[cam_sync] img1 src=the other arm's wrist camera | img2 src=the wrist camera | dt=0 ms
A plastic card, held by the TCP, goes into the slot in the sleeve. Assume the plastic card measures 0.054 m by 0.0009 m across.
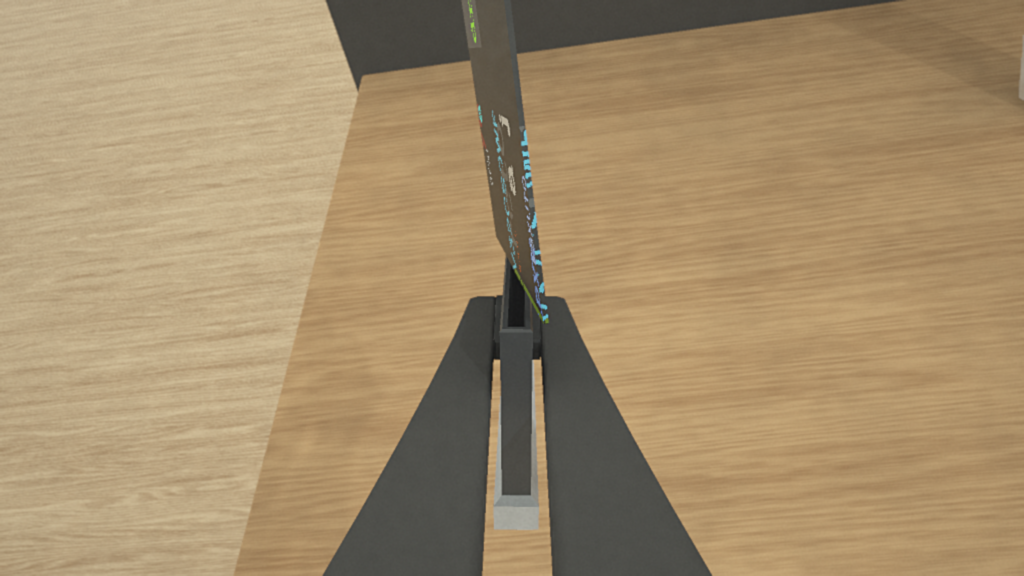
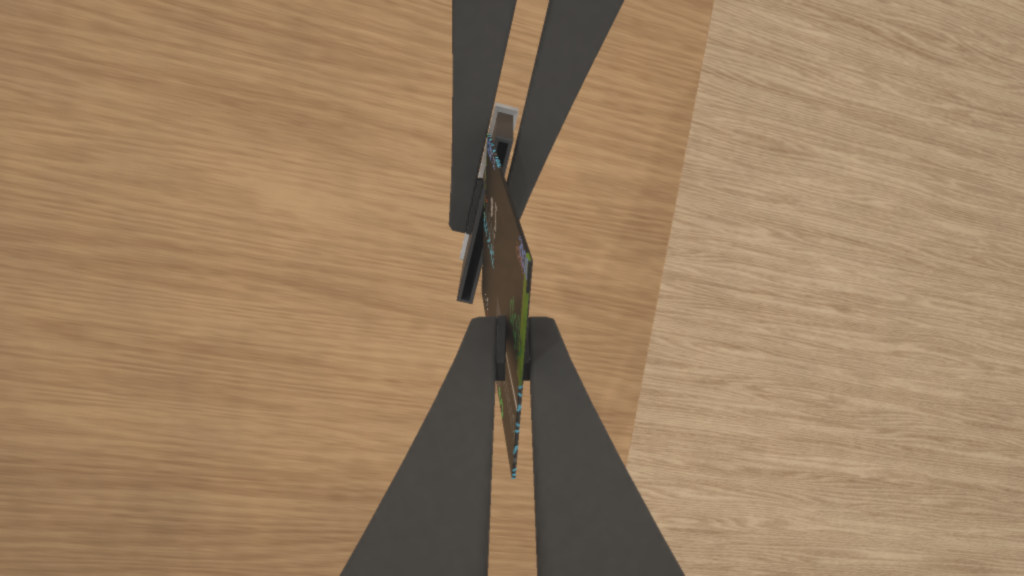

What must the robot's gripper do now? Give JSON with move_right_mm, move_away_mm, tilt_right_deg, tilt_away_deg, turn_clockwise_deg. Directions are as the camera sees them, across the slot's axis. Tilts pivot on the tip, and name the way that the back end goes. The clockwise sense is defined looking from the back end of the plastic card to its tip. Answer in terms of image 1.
{"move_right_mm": 0.0, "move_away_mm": 3.4, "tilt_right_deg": 7, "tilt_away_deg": 0, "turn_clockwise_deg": 11}
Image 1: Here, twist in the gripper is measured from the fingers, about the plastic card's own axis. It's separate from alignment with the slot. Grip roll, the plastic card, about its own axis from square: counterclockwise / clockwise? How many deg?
3 degrees clockwise
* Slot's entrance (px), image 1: (517,270)
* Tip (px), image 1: (517,272)
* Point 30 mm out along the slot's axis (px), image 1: (517,126)
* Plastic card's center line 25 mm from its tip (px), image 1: (501,152)
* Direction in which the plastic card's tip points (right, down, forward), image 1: [0.13, 0.92, 0.38]
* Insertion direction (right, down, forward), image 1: [0.00, 0.92, 0.38]
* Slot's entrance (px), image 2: (483,226)
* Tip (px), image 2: (485,217)
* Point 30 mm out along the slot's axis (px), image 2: (478,265)
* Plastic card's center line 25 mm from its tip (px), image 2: (492,251)
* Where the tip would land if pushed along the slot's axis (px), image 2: (485,216)
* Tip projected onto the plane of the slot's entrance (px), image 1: (517,275)
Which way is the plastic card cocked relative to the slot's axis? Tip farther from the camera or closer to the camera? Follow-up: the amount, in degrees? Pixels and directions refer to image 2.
1 degree closer
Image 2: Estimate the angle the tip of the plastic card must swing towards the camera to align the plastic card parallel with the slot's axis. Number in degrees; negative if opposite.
-1
